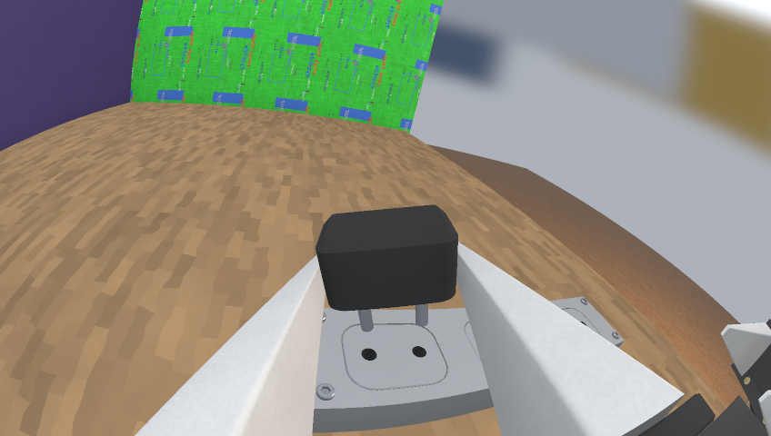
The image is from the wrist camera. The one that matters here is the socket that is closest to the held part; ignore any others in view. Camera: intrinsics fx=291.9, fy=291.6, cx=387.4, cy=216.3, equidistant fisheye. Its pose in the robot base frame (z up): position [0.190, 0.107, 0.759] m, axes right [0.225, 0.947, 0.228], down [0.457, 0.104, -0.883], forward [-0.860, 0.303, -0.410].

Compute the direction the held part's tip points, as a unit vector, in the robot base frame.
[0.10, 0.29, -0.95]
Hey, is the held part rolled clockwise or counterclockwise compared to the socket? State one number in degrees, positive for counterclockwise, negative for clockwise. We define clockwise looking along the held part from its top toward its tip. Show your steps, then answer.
Across its tip, its midline runs from (361, 328) to (427, 322)
Matched to the socket, that would run from (362, 333) to (426, 318)
So it's rolled about 11° clockwise
Answer: -11
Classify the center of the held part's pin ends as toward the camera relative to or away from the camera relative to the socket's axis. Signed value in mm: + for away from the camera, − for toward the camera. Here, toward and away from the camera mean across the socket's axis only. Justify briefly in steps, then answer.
Tip at (394, 326), socket at (394, 353)
Gap along the axis ≈ 9.2 mm
Pushed straight in, it lands at (388, 342)
Its miss has a component of 7.9 px away from the camera
Scale that way ≈ 2.02 px/mm
Offset = 7.9 / 2.02 = 3.9 mm
Answer: 3.9
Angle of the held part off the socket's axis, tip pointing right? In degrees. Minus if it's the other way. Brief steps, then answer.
Tip at (394, 326)
30 mm back along its center line: (387, 252)
If it were straight, that would be at (419, 256)
The difference has a component of 30.8 px left
At about 3.42 px/mm, that's 30.8 / 3.42 = 9.0 mm
Its top leans asin(9.0 / 30) = 17° that way, so its tip points right
Answer: 17
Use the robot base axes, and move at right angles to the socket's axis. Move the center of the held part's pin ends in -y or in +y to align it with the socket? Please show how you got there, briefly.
Move right ≈ 3.5 mm, along [0.50, 0.87, 0.00]
Move away from the camera ≈ -3.9 mm, along [-0.87, 0.50, 0.00]
y: 3.5 × 0.87 + -3.9 × 0.5 = 1.1 mm
Answer: +y
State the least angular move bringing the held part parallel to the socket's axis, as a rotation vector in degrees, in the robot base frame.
[-17, 6, 0]
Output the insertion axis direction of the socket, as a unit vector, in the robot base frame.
[0.00, 0.00, -1.00]
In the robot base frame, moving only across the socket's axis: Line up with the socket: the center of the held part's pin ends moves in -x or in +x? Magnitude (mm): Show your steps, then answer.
Move right ≈ 3.5 mm, along [0.50, 0.87, 0.00]
Move away from the camera ≈ -3.9 mm, along [-0.87, 0.50, 0.00]
x: 3.5 × 0.5 + -3.9 × -0.87 = 5.1 mm
Answer: +x, 5.1 mm
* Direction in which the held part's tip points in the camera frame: [0.08, 0.92, 0.40]
